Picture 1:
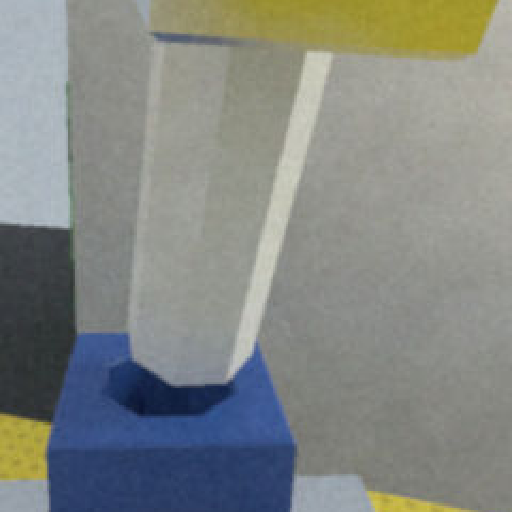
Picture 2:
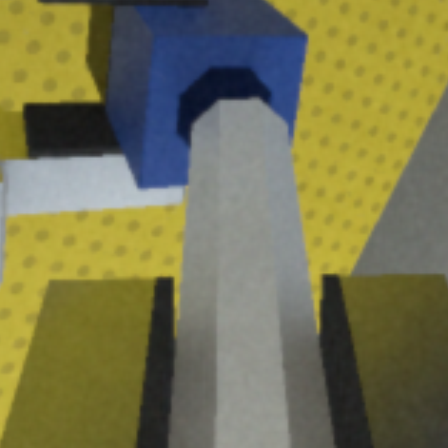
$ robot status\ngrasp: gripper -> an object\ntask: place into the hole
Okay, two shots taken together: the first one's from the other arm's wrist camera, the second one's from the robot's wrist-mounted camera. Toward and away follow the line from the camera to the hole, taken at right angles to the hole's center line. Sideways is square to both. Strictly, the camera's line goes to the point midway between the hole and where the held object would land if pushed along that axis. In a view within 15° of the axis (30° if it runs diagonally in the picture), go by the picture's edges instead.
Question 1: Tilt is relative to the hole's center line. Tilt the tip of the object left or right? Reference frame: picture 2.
Left
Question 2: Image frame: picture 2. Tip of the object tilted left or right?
Right
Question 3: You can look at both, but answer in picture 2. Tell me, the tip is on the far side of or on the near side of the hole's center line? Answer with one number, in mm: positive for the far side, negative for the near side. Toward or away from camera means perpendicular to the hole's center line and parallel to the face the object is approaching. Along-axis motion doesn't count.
2.7
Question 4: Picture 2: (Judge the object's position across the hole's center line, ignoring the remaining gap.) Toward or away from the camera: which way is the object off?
Away from the camera
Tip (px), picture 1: (188, 338)
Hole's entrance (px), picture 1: (168, 377)
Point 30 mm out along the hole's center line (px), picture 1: (169, 143)
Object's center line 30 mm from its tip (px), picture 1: (227, 119)
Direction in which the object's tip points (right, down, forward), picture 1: [-0.11, 0.82, 0.56]
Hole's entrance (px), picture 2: (225, 112)
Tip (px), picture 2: (239, 140)
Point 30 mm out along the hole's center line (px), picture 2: (299, 213)
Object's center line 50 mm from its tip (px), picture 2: (249, 420)
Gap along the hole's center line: 5.0 mm
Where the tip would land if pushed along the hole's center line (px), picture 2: (229, 126)
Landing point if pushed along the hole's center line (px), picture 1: (188, 373)
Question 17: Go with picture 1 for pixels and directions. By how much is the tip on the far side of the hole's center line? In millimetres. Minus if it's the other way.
1.2
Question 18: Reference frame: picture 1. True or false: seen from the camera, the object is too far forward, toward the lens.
False
